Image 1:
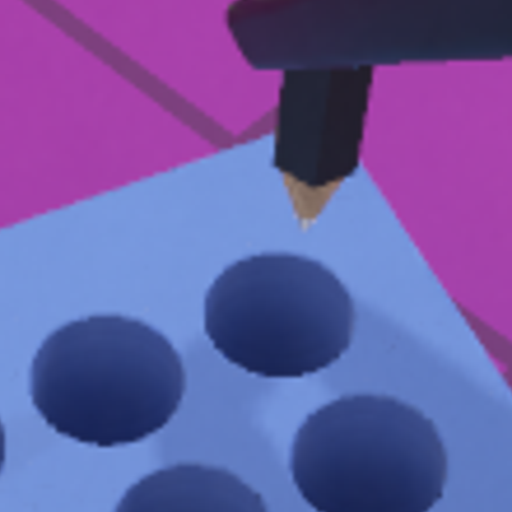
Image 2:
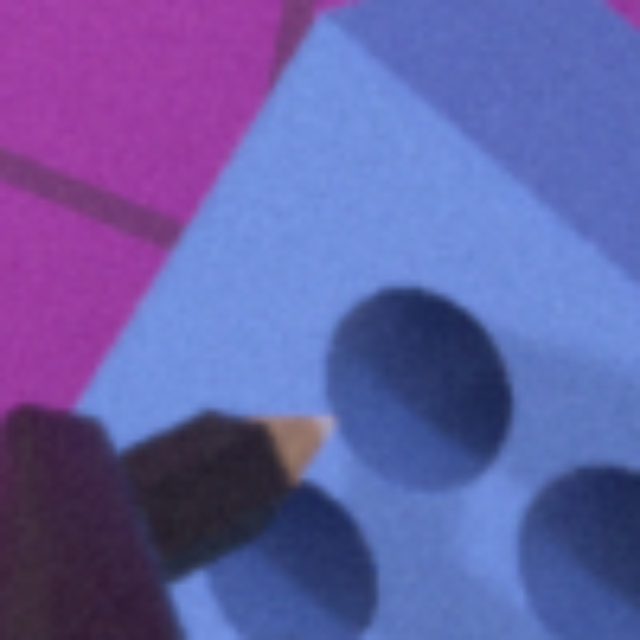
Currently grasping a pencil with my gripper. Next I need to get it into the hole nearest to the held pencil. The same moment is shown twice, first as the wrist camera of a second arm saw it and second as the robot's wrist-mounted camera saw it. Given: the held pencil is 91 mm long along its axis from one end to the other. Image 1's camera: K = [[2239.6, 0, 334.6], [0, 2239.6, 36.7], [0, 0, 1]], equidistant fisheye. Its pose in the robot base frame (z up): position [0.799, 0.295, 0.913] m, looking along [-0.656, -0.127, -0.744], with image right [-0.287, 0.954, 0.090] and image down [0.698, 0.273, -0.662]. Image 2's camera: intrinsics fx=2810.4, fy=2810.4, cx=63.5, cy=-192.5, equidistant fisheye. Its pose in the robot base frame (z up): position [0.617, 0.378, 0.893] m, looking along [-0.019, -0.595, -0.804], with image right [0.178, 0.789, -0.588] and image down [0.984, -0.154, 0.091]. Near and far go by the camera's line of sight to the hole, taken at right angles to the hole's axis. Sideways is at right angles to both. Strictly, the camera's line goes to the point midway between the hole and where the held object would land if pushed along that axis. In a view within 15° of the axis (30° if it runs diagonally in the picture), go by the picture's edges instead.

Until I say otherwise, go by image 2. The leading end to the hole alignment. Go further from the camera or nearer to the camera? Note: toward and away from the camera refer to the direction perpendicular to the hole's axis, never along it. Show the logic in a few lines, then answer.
Image 2: leading end at (329, 422), hole at (415, 392)
Image 1: leading end at (304, 227), hole at (279, 312)
Let g be the gap along the axis, d the offset away from image 2's camera, and s the offset downward in image 2
s ≈ -1.0 mm
In image 2 it looks 6.5 mm out along the axis: 0.55 g + 0.83 d = 6.5
In image 1 it looks 9.2 mm out along the axis: 0.57 g - 0.14 d - 0.81 s = 9.2
Solving: g = 14.3 mm, d = -1.7 mm
Answer: Further
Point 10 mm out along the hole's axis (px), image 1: (285, 259)
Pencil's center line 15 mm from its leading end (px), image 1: (317, 137)
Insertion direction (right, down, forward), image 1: [-0.09, 0.66, 0.74]
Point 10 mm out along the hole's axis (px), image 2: (349, 427)
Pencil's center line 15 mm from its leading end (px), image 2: (218, 481)
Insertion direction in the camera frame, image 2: [0.59, -0.09, 0.80]
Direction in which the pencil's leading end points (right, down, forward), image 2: [0.58, -0.09, 0.81]
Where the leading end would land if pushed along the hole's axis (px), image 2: (425, 372)
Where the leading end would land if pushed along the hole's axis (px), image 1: (294, 304)
